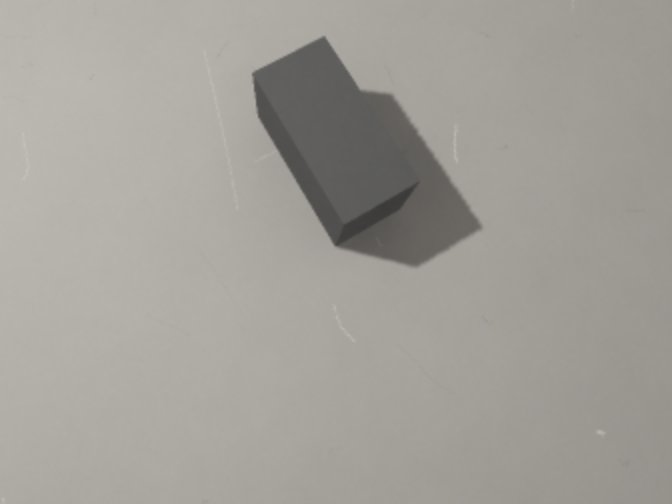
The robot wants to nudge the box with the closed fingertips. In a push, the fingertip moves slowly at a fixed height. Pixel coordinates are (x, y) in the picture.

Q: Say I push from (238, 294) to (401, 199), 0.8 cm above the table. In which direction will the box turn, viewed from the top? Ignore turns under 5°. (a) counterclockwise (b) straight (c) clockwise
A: a
